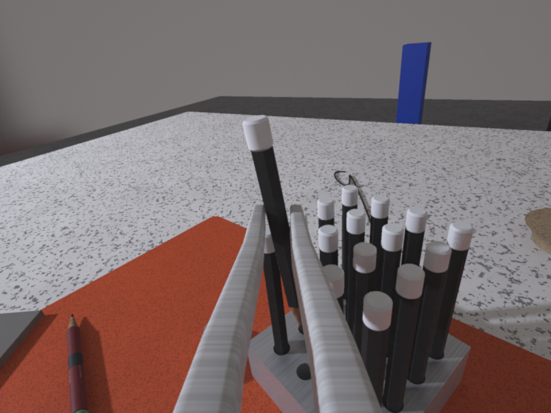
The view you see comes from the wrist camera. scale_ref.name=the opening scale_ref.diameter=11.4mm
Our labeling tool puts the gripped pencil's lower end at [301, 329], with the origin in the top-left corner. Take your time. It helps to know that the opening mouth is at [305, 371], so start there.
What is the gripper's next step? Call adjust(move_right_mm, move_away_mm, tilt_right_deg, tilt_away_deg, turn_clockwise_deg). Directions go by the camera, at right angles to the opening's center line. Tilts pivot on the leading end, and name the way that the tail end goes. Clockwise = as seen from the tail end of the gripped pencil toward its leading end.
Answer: adjust(0.0, 0.3, 5, 0, 0)
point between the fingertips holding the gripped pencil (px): [277, 218]
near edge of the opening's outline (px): [306, 380]
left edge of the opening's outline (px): [296, 372]
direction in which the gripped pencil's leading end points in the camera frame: [0.19, 0.87, 0.47]
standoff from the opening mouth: 38.4 mm
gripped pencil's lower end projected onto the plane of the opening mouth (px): [305, 372]
